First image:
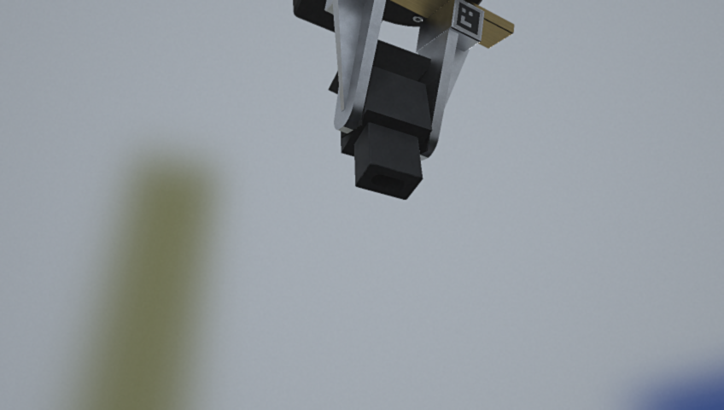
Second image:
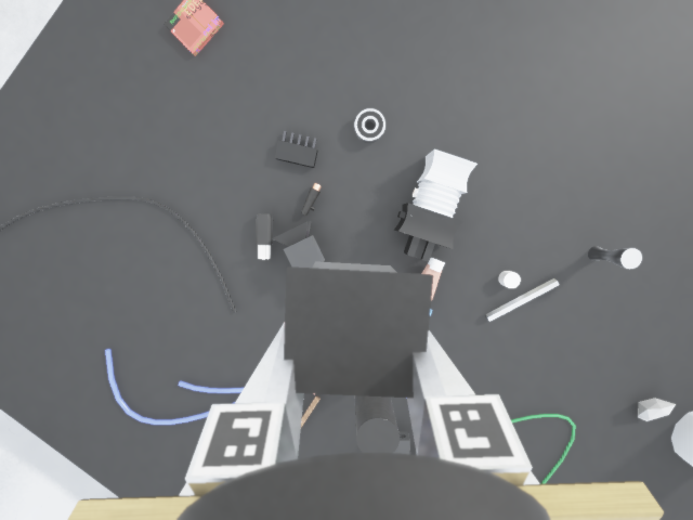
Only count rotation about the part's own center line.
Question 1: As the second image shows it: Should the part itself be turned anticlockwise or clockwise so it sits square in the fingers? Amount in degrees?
6° anticlockwise
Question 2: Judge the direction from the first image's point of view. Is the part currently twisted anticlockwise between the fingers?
Yes
